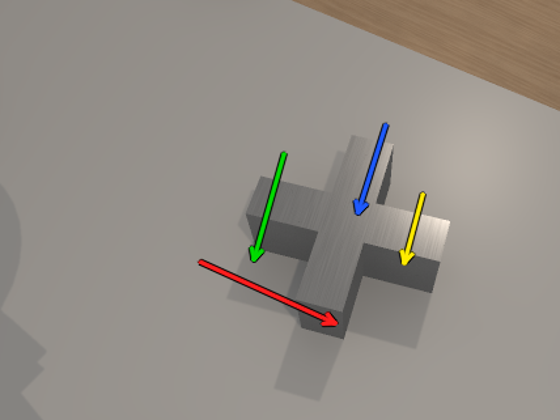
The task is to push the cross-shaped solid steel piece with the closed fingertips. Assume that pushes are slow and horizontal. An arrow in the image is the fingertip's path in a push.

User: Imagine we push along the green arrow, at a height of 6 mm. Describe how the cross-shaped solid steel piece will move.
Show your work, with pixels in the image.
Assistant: The push goes from (284, 154) to (253, 259).
In the image, it goes mostly down.
The center of mass is at (347, 235). Projected to the push's height, it's at (348, 246).
The push's line passes left of the center of mass.
Pushing down, left of the center of mass, turns it counterclockwise.
Answer: It slides, and turns counterclockwise by about 40° (seen from above).
